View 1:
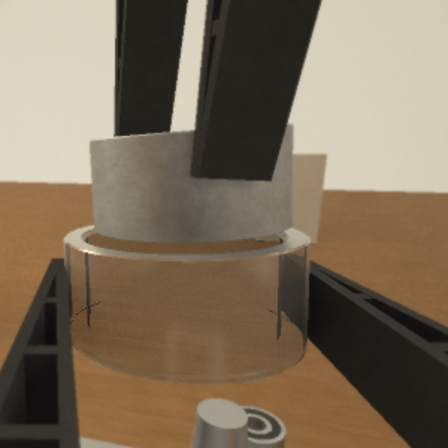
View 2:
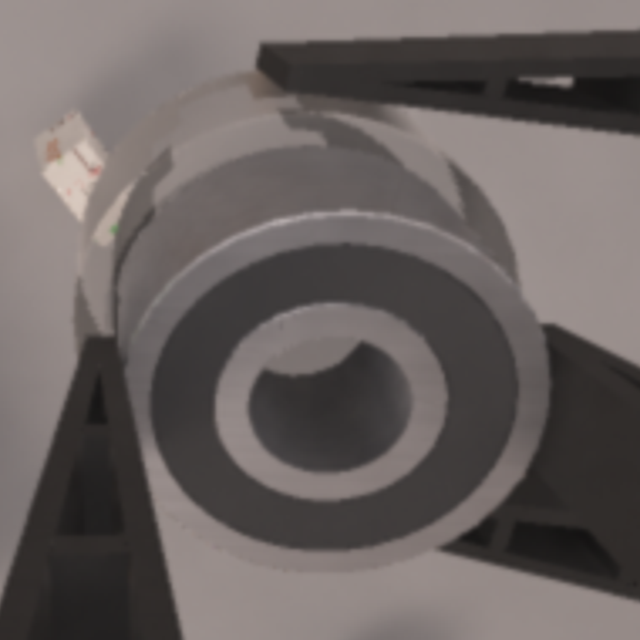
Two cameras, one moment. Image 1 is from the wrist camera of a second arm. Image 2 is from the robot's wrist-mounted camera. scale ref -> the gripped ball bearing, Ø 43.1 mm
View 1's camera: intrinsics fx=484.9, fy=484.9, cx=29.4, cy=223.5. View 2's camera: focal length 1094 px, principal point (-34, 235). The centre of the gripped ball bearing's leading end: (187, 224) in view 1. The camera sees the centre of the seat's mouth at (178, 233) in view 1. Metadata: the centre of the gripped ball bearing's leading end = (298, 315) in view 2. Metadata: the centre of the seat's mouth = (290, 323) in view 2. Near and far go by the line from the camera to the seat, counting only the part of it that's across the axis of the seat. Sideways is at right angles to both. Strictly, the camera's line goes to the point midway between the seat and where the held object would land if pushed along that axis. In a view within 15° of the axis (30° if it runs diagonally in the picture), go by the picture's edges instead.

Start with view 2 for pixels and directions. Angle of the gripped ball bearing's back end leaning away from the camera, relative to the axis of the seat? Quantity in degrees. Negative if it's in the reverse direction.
1

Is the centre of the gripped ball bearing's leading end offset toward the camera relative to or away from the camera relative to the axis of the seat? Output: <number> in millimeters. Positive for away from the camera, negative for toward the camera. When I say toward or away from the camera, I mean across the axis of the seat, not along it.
-2

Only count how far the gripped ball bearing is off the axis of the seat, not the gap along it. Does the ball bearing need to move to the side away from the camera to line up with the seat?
Yes

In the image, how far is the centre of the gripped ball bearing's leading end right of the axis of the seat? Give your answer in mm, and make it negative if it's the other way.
1
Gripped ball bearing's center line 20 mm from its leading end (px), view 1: (185, 137)
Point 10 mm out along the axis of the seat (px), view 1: (177, 191)
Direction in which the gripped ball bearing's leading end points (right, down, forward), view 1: [0.08, 0.99, 0.15]
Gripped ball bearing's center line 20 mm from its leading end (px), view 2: (327, 401)
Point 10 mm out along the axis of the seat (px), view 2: (303, 361)
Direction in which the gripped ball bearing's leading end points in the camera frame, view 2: [0.13, -0.38, 0.92]
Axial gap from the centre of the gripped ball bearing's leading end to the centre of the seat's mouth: 2 mm
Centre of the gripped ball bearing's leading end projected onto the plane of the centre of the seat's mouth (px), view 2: (295, 307)
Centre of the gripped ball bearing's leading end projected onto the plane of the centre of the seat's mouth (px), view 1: (187, 233)
